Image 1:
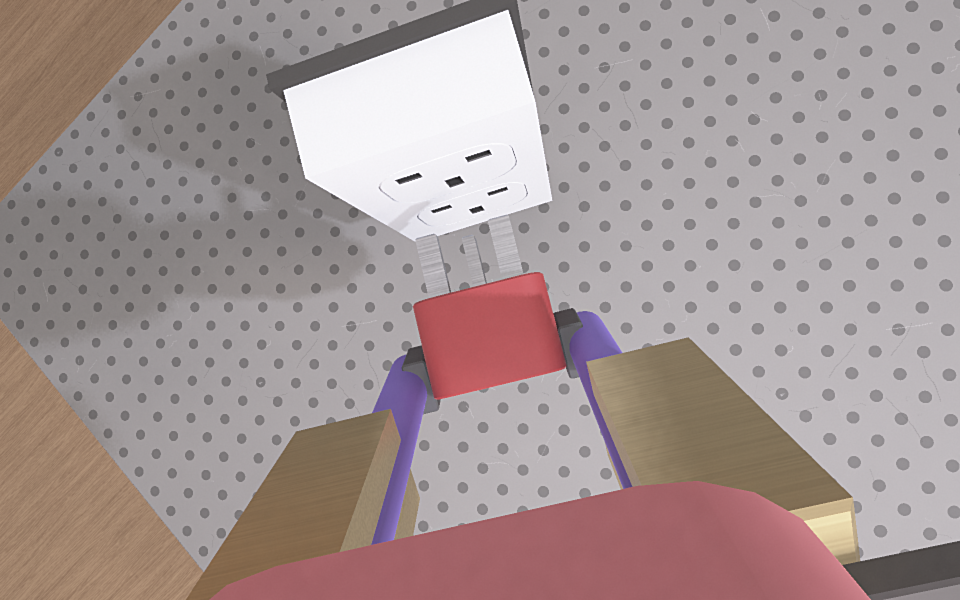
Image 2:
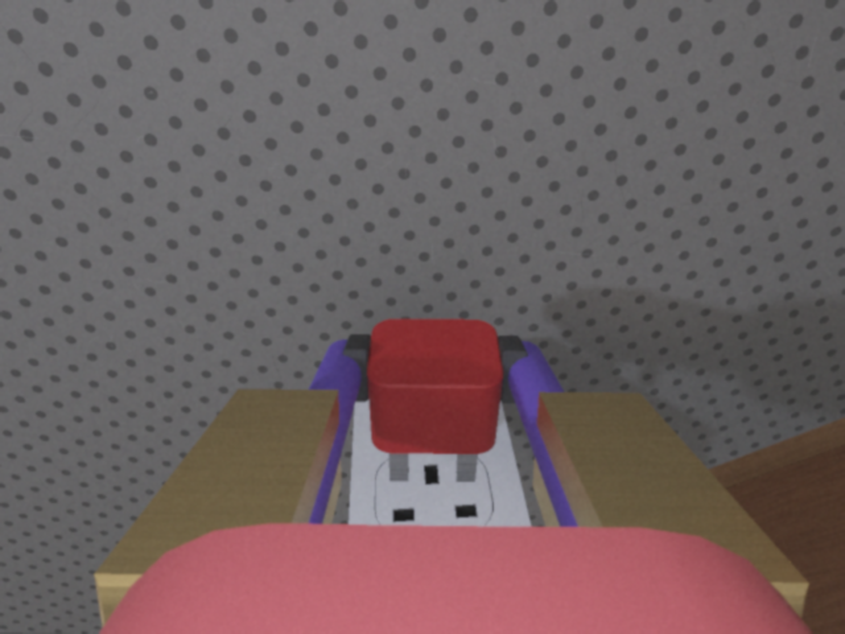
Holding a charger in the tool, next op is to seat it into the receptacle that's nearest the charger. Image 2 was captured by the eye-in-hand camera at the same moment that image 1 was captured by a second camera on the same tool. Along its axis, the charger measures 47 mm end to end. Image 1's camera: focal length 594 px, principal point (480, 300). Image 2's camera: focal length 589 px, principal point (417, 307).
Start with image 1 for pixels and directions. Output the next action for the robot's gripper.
Turn the charger 4° counterclockwise, as seen from its rear end. Then guide it straight in.
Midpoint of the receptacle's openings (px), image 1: (450, 175)
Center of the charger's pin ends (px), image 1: (466, 233)
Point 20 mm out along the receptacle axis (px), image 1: (466, 236)
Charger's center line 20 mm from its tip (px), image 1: (481, 295)
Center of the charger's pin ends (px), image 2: (432, 455)
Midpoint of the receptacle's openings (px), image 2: (432, 490)
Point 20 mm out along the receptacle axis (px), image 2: (432, 453)
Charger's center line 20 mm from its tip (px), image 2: (433, 414)
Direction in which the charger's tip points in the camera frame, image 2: [0.00, 0.82, 0.58]
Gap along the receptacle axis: 19.1 mm
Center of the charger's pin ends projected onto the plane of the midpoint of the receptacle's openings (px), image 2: (432, 490)
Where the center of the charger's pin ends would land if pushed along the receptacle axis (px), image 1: (450, 175)
